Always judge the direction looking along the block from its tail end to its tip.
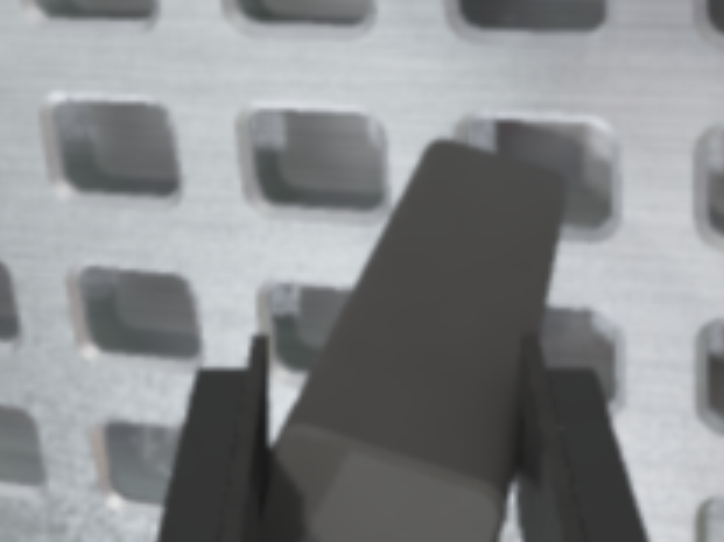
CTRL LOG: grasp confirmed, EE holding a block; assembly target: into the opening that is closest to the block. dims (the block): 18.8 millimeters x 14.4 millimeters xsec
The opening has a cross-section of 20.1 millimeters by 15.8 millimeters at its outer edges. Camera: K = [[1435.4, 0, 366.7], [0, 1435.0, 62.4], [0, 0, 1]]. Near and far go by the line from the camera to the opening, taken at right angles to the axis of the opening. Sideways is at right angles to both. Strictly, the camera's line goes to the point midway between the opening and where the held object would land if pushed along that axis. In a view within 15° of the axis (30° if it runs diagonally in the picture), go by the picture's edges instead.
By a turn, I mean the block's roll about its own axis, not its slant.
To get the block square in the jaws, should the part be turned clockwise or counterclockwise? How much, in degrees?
13° counterclockwise

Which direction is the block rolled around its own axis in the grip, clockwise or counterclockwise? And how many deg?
13° clockwise
